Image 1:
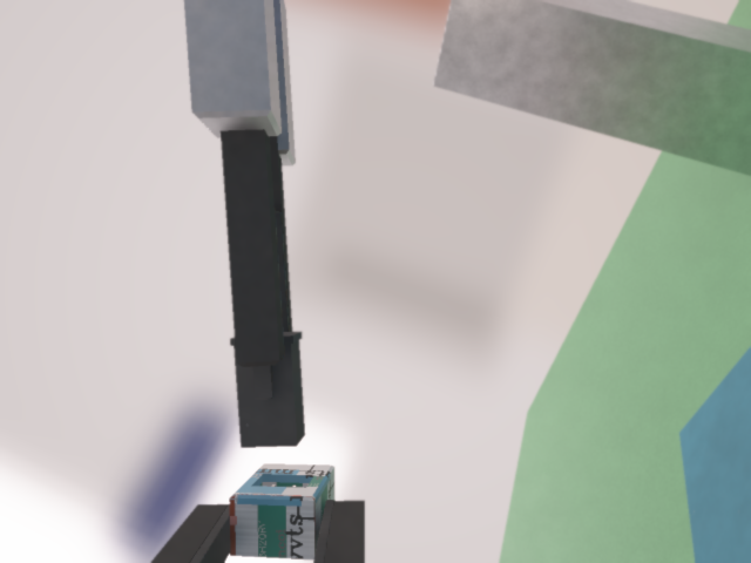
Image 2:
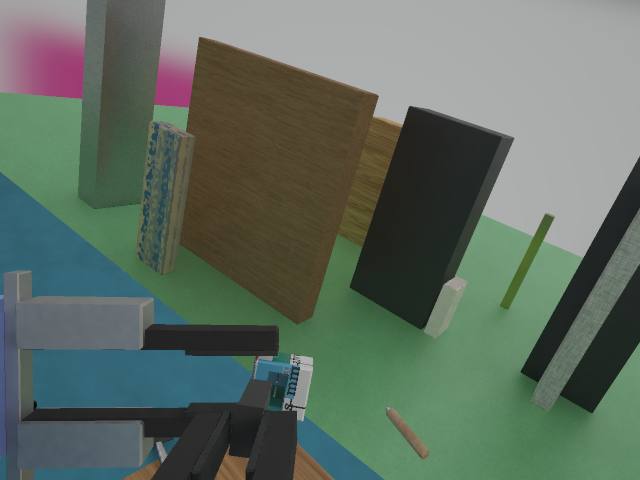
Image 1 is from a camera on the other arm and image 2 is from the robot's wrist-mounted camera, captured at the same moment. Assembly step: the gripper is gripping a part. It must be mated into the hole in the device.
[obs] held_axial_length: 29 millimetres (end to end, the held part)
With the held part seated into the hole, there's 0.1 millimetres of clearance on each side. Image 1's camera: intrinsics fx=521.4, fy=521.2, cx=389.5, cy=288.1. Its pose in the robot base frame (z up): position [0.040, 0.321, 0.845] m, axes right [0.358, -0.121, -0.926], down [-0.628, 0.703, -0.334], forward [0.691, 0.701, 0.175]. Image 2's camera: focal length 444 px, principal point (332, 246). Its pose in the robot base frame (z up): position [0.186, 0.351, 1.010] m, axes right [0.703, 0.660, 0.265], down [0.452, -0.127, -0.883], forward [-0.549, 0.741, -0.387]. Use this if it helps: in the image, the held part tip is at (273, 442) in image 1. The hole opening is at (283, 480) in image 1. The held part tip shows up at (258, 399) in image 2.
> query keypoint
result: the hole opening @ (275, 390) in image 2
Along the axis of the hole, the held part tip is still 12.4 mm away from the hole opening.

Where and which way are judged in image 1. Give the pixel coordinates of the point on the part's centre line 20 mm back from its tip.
(269, 367)
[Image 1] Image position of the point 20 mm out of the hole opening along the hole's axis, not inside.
(282, 408)
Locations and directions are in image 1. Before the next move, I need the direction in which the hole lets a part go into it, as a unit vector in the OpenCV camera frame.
[0.01, 1.00, 0.02]
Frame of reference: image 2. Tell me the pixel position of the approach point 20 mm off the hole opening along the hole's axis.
(270, 411)
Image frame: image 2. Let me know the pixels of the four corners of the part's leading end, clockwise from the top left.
(250, 378), (272, 381), (266, 419), (244, 416)
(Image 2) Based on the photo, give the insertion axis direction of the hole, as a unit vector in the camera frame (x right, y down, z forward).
[-0.05, -0.06, 1.00]
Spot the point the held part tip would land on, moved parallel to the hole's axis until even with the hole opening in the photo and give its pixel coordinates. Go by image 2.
(262, 386)
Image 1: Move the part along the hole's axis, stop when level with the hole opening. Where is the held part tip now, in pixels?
(274, 488)
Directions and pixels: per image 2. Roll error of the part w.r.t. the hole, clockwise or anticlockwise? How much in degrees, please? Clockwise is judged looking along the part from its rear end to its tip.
anticlockwise, 2°
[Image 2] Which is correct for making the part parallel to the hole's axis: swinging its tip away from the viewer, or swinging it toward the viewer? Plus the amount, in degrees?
toward, 2°
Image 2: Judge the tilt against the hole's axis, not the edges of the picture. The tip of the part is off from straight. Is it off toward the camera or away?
away
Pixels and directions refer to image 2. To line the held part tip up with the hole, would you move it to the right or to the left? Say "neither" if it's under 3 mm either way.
right
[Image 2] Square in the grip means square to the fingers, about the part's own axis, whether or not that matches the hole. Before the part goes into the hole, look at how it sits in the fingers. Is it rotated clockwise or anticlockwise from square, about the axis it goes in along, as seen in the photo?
It's rotated clockwise from square.
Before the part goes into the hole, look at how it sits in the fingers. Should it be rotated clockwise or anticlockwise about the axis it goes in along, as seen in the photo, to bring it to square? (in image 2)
It should be rotated anticlockwise.
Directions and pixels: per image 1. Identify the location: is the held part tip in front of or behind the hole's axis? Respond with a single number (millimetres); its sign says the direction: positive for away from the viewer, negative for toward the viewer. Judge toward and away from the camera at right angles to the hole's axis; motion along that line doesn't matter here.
-5.1
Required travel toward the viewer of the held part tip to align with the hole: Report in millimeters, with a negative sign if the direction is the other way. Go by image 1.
-5.1
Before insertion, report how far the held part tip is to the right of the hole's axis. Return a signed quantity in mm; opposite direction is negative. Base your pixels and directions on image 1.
-2.4
